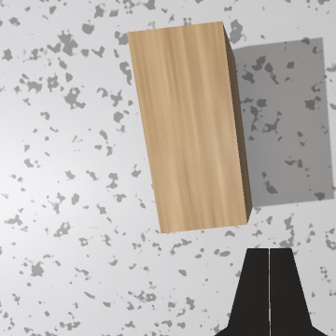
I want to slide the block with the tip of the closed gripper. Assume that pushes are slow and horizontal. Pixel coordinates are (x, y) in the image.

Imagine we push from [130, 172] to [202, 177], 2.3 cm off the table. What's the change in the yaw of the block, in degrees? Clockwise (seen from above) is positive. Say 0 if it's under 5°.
-27
